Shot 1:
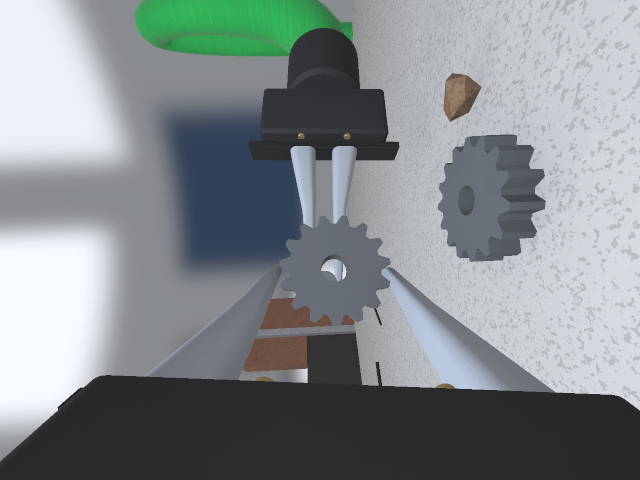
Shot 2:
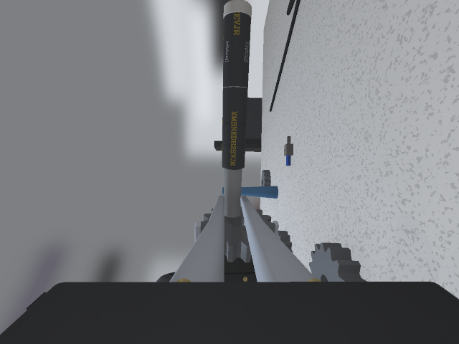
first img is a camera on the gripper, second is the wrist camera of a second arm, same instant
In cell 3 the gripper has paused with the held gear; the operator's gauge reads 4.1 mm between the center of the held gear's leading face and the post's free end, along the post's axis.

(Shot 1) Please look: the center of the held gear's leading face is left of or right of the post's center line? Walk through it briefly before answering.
Leading end at (333, 271), post at (325, 282)
Gap along the axis ≈ 4.1 mm
Pushed straight on, it lands at (333, 272)
Its miss has a component of 8.3 px right
Scale that way ≈ 1.68 px/mm
Offset = 8.3 / 1.68 = 4.9 mm
=> right
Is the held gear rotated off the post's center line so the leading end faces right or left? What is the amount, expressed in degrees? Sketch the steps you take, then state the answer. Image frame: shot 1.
Leading end at (333, 271)
10 mm back along its center line: (334, 269)
If it were straight, that would be at (334, 267)
The difference has a component of 0.1 px left
At about 1.82 px/mm, that's 0.1 / 1.82 = 0.1 mm
Its rear end leans asin(0.1 / 10) = 1° that way, so its leading end points right
=> right, 1°
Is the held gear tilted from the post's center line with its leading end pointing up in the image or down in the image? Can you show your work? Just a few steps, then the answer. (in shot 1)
Leading end at (333, 271)
10 mm back along its center line: (334, 269)
If it were straight, that would be at (334, 267)
The difference has a component of 1.2 px down in the image
At about 1.79 px/mm, that's 1.2 / 1.79 = 0.7 mm
Its rear end leans asin(0.7 / 10) = 4° that way, so its leading end points up in the image
=> up
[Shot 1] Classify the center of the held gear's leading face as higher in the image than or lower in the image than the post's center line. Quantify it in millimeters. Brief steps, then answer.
Leading end at (333, 271), post at (325, 282)
Gap along the axis ≈ 4.1 mm
Pushed straight on, it lands at (333, 272)
Its miss has a component of 9.6 px up in the image
Scale that way ≈ 1.67 px/mm
Offset = 9.6 / 1.67 = 5.7 mm
=> higher, 5.7 mm
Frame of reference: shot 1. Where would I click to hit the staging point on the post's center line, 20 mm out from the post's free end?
(326, 276)
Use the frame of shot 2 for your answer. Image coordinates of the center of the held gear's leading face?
(237, 221)
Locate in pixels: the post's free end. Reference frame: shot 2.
(231, 213)
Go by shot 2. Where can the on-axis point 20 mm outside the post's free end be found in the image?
(231, 234)
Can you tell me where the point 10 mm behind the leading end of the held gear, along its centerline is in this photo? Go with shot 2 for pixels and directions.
(237, 231)
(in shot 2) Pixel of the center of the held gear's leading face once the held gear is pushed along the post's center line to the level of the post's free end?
(238, 216)
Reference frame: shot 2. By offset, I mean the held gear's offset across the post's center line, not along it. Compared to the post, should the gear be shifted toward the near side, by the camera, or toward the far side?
Toward the far side, 5.4 mm.
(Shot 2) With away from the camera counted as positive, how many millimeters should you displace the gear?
5.4 mm
